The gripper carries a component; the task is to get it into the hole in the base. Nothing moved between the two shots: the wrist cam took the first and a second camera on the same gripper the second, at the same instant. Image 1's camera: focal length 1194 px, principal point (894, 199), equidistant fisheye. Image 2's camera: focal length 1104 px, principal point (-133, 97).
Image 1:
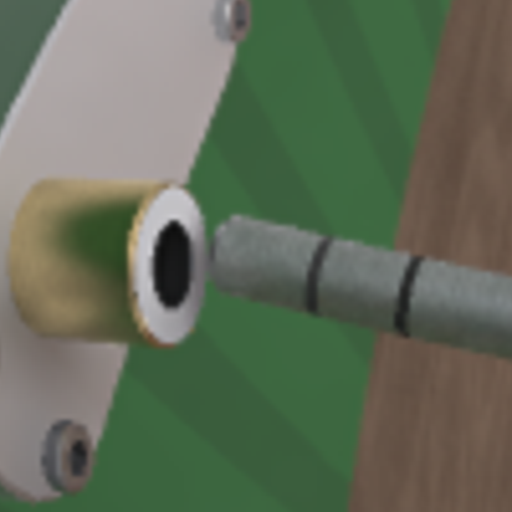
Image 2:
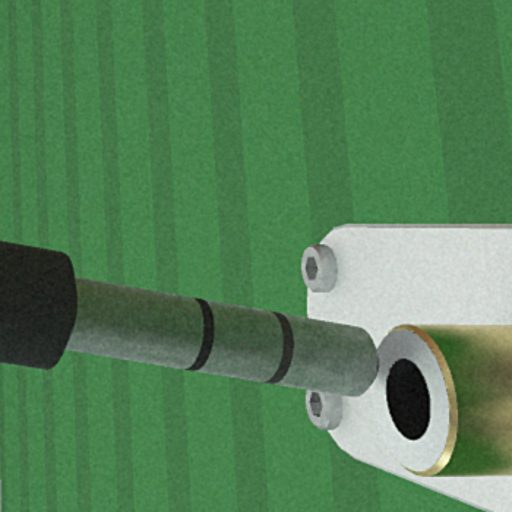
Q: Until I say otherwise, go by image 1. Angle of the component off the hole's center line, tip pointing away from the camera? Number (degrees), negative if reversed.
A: -5

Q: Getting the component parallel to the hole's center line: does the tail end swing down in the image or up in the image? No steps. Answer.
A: Up

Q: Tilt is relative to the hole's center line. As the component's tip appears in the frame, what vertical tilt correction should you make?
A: Tip tilted down

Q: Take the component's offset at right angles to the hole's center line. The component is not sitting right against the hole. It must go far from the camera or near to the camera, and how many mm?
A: Near to the camera, by 4.0 mm.

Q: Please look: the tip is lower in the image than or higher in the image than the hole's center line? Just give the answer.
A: Higher

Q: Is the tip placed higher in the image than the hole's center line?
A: Yes

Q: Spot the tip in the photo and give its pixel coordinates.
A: (219, 251)

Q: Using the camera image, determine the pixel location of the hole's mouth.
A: (172, 265)

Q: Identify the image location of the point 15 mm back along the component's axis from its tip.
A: (389, 291)

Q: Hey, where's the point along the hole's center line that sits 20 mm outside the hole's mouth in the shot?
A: (406, 278)

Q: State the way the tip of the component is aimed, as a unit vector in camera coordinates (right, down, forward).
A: [-0.97, -0.20, -0.16]

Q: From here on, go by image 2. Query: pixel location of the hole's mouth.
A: (408, 399)

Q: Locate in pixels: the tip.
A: (364, 363)

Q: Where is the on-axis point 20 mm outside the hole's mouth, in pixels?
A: (187, 399)

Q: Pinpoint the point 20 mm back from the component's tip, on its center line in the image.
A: (160, 328)

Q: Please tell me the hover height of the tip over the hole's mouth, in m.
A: 0.0021

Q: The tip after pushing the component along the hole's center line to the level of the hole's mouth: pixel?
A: (386, 363)

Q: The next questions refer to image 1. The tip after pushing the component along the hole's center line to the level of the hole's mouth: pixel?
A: (196, 250)

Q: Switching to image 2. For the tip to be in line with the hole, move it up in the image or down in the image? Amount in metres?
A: 0.0031 m down
